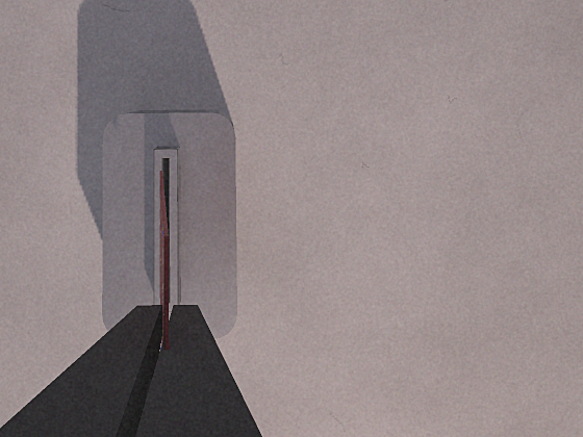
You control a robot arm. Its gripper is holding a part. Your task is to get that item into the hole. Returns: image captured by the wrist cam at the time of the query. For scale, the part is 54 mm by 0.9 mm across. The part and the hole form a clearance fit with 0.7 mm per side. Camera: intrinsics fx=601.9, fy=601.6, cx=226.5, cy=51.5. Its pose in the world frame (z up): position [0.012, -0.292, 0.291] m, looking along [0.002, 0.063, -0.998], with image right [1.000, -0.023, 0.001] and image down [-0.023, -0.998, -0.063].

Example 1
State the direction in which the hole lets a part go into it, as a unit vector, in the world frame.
[0.00, 0.00, -1.00]

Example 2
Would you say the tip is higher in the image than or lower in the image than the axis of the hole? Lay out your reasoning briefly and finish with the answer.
Tip at (161, 252), hole at (165, 229)
Gap along the axis ≈ 36.3 mm
Pushed straight in, it lands at (171, 227)
Its miss has a component of 2.1 px up in the image
Scale that way ≈ 2.61 px/mm
Offset = 2.1 / 2.61 = 0.8 mm
=> higher

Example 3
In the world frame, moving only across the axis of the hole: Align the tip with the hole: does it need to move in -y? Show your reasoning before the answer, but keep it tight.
Move right ≈ -2.1 mm, along [1.00, -0.02, 0.00]
Move down in the image ≈ 0.8 mm, along [-0.02, -1.00, 0.00]
y: -2.1 × -0.02 + 0.8 × -1.0 = -0.8 mm
=> yes

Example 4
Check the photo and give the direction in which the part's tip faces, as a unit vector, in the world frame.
[-0.12, 0.02, -0.99]

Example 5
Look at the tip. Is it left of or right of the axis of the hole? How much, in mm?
right, 2.1 mm

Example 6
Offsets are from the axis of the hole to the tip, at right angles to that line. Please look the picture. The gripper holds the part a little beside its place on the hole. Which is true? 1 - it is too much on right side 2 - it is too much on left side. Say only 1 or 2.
1

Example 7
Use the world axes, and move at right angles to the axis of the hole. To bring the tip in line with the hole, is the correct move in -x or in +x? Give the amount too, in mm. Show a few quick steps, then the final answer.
Move right ≈ -2.1 mm, along [1.00, -0.02, 0.00]
Move down in the image ≈ 0.8 mm, along [-0.02, -1.00, 0.00]
x: -2.1 × 1.0 + 0.8 × -0.02 = -2.1 mm
=> -x, 2.1 mm

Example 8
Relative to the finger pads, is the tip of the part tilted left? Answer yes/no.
yes

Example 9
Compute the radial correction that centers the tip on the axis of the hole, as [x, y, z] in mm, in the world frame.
[-2.1, -0.8, 0.0]

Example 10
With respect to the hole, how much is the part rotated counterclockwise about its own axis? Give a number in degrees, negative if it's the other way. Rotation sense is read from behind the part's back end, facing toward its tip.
0

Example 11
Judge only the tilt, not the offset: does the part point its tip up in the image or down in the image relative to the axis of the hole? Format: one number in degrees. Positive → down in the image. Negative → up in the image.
-1

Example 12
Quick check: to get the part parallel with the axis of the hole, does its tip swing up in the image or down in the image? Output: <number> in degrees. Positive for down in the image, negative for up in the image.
1

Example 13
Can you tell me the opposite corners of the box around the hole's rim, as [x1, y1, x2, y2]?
[162, 158, 169, 302]

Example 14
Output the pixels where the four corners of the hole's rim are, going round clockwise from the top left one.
(162, 158), (168, 158), (169, 302), (163, 302)

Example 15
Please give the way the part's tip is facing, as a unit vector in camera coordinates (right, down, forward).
[-0.12, 0.05, 0.99]

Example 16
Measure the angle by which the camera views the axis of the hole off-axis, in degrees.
14 degrees

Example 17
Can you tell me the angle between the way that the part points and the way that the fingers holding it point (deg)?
8 degrees

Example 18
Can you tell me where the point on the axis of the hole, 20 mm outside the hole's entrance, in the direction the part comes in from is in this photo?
(160, 242)
